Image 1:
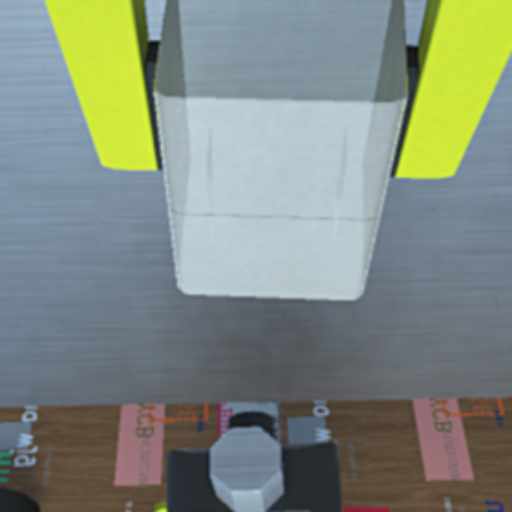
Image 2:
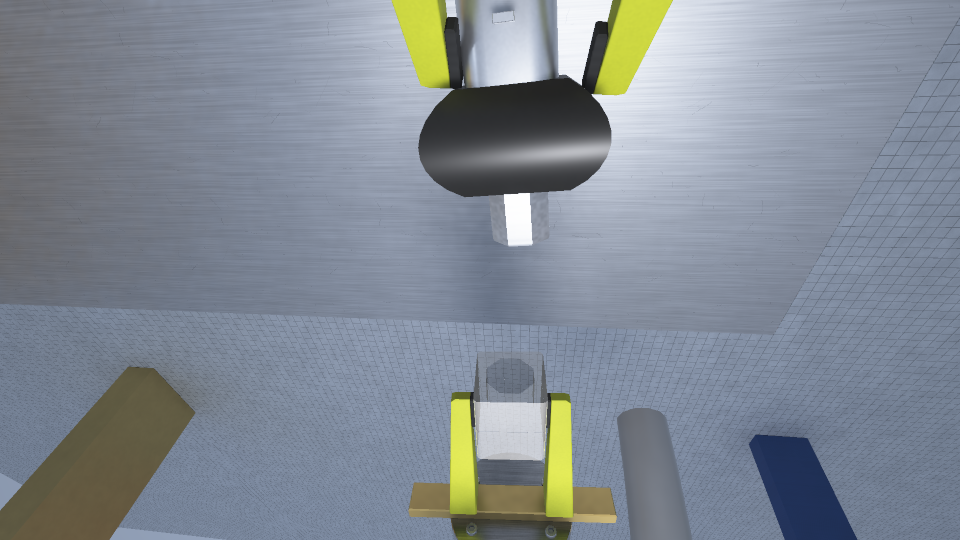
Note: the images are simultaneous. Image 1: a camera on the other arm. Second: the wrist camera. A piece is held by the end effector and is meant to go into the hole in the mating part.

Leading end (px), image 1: (245, 458)
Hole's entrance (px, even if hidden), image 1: (273, 223)
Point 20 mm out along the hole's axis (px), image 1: (268, 311)
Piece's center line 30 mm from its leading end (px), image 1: (254, 504)
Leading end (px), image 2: (521, 235)
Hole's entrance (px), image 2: (510, 375)
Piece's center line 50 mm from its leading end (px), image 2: (506, 19)
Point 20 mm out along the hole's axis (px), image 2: (509, 331)
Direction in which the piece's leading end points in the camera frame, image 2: [0.11, 0.89, 0.44]
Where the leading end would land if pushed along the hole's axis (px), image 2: (519, 392)
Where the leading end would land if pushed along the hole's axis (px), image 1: (246, 269)
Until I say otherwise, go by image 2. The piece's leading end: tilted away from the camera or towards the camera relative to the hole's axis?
Towards
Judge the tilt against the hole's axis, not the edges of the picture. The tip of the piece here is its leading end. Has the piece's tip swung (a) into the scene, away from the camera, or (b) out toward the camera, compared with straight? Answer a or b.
b
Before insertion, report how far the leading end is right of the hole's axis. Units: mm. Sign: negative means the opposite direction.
3.4
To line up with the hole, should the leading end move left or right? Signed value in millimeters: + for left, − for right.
3.4
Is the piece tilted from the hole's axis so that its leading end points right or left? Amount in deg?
Right, 4.1°
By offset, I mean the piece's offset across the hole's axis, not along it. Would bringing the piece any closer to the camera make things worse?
Yes
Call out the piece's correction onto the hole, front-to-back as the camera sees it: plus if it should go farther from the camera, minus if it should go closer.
+8.0 mm
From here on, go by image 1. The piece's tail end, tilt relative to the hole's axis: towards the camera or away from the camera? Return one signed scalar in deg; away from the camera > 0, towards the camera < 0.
4.1
